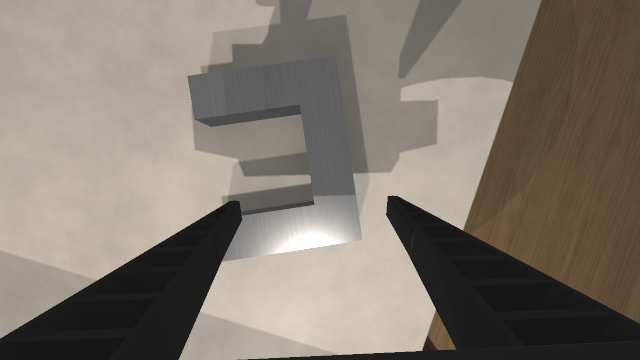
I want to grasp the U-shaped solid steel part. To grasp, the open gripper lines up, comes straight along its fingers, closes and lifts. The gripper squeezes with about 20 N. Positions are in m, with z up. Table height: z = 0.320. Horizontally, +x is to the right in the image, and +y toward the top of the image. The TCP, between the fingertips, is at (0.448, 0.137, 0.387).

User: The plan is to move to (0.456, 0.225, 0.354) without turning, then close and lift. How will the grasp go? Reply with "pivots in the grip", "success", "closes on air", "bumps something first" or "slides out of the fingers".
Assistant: closes on air

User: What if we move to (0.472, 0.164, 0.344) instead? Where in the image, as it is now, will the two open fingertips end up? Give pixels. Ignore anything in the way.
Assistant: (292, 162) and (403, 159)

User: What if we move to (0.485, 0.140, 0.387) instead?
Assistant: (309, 204) and (453, 199)

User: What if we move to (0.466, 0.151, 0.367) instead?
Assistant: (280, 182) and (407, 178)

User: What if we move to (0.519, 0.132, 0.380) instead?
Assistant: (367, 215) and (503, 210)

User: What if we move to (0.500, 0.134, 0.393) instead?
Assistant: (337, 216) and (486, 211)

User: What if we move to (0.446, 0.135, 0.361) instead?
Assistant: (248, 206) and (372, 202)

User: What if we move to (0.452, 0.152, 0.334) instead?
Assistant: (266, 179) and (372, 175)
